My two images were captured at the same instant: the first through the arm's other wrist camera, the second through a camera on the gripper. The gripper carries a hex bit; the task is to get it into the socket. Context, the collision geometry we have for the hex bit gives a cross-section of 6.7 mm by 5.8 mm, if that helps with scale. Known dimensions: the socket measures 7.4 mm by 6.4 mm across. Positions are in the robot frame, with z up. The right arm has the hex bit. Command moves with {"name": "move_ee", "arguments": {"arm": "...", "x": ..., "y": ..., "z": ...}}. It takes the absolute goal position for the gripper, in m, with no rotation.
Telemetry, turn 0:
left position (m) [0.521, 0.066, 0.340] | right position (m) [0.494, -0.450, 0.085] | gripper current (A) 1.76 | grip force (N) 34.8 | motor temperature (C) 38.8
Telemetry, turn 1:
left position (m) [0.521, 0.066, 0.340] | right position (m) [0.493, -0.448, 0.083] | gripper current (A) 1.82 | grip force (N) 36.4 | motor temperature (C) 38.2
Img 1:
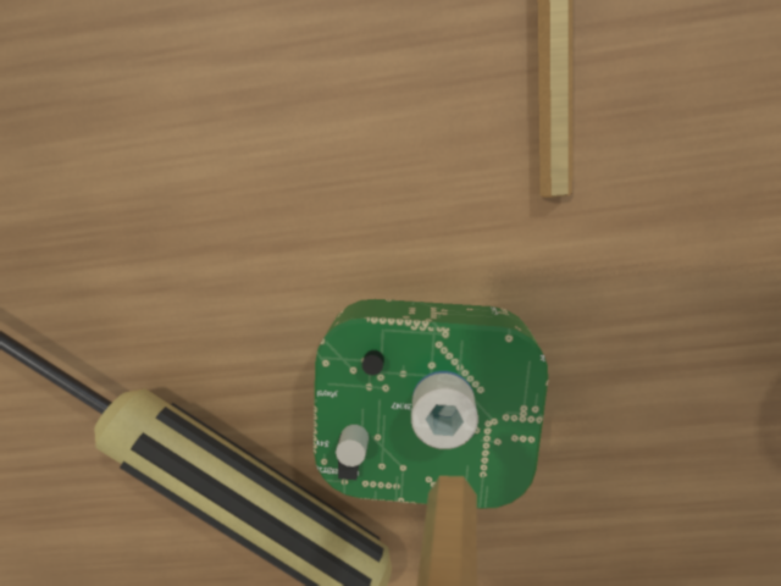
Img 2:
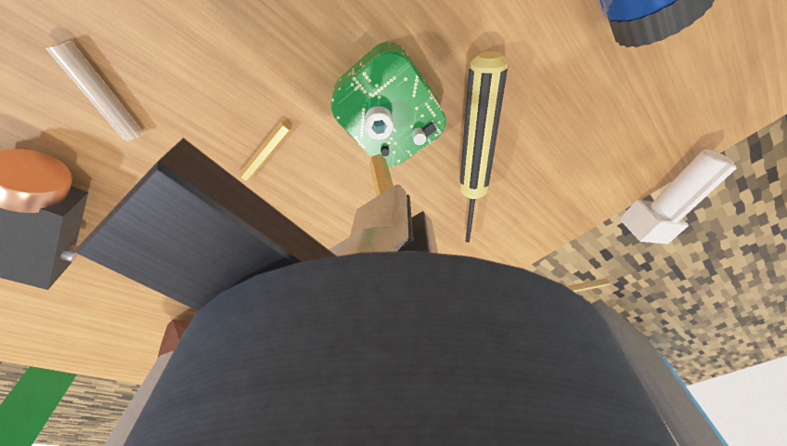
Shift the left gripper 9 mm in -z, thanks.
{"name": "move_ee", "arguments": {"arm": "left", "x": 0.521, "y": 0.066, "z": 0.331}}
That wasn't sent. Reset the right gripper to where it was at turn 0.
{"name": "move_ee", "arguments": {"arm": "right", "x": 0.494, "y": -0.450, "z": 0.085}}
